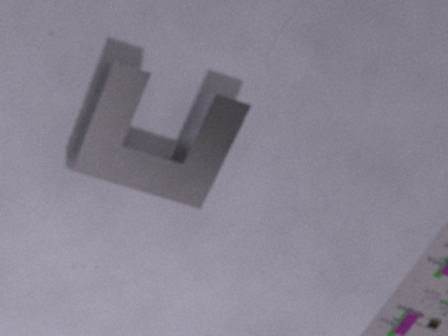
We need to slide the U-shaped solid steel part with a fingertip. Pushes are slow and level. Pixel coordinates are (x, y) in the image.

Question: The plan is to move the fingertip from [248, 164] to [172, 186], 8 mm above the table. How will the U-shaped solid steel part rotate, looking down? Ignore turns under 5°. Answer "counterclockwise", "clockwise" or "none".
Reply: clockwise
